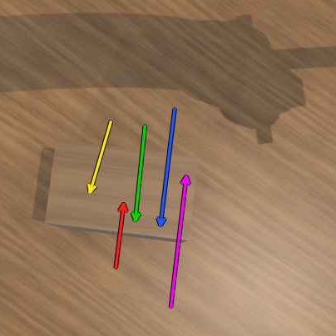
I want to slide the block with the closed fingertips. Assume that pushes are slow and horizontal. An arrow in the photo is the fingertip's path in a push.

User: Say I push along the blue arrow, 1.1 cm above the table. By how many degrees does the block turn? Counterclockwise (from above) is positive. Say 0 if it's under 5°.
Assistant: -58
